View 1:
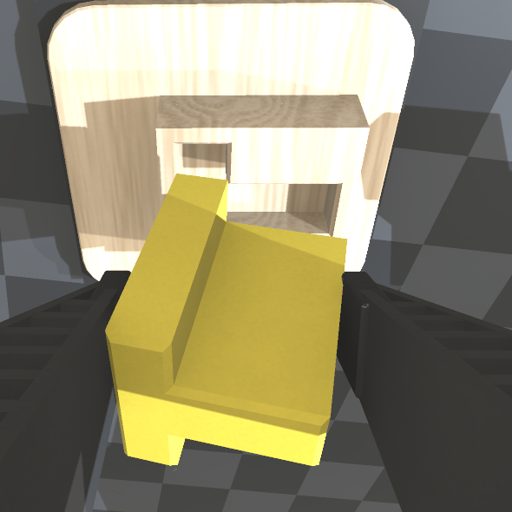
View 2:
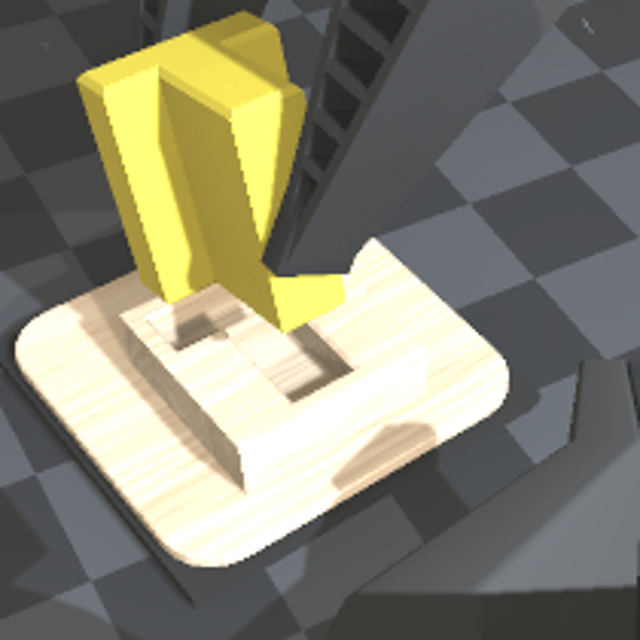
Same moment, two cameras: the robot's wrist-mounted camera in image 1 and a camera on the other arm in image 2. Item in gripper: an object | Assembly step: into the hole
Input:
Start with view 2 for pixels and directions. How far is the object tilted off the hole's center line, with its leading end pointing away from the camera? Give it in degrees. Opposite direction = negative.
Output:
-11

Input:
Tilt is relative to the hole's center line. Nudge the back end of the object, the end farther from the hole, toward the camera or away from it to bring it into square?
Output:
Toward the camera

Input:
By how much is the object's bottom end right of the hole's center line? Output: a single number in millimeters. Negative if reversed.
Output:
-0.1

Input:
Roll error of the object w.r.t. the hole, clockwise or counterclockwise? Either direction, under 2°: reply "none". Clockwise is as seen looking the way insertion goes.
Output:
none

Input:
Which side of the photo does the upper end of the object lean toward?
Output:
The left.

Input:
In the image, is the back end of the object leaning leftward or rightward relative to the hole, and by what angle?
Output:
Leftward, 6°
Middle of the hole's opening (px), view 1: x=256, y=211
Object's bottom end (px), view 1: x=259, y=248
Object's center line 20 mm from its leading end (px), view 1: x=243, y=312
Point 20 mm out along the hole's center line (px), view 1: x=261, y=268
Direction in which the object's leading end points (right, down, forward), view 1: [0.25, -0.65, 0.71]
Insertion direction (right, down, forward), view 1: [0.03, -0.67, 0.74]
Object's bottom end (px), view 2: x=266, y=285
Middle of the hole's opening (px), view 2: x=272, y=331
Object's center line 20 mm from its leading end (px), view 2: x=245, y=198
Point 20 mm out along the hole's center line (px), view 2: x=264, y=260
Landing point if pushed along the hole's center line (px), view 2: x=272, y=331
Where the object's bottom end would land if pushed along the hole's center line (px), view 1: x=255, y=211
